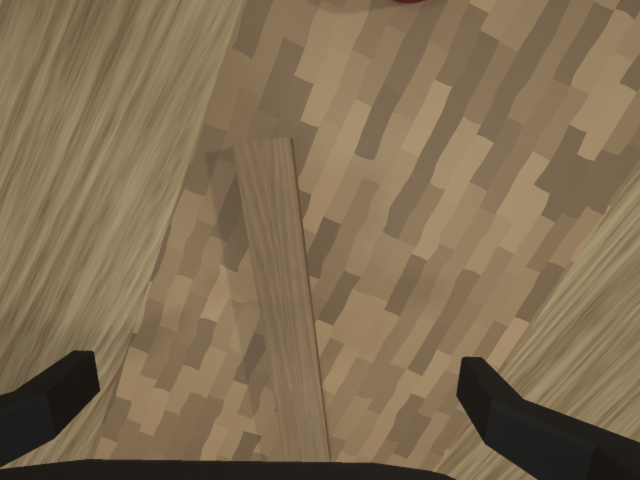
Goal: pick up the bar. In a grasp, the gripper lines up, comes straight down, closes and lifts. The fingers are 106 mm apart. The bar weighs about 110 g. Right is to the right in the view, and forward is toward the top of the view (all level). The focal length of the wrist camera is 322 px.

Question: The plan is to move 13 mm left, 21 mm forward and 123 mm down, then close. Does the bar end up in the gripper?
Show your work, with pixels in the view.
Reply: Open fingertips: (197, 220) and (361, 224)
Their height above the table: 9 mm
Way in: clear.
The fingers overlap it by 13 mm from their tips.
Width at the pads: 34 mm
Once gripped, the pads press on it about 5° from head-on.
Weight: about 110 g
Center of mass: (290, 325), 73 mm horizontally from the middle of where it's gripped
The pads can hold that.
Answer: Yes.

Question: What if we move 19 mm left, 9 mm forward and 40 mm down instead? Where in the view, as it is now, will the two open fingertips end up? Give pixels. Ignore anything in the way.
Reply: (111, 290) and (372, 294)

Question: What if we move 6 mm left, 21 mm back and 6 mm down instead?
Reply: (102, 417) and (427, 421)
